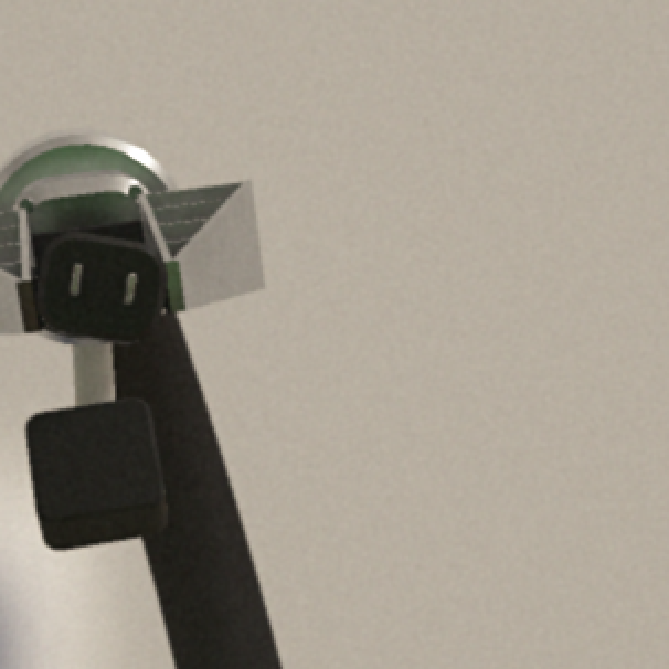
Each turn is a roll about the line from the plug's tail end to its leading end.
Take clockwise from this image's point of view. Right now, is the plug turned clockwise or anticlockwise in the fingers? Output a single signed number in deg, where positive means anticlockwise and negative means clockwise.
-18
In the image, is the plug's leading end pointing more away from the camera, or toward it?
Toward
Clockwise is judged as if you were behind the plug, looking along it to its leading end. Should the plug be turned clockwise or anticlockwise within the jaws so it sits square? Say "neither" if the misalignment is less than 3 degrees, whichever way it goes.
Clockwise
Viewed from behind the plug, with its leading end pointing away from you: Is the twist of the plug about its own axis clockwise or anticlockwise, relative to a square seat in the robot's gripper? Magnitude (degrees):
Anticlockwise, 18 degrees
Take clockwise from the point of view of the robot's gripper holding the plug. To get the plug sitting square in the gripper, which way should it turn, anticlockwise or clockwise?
Clockwise
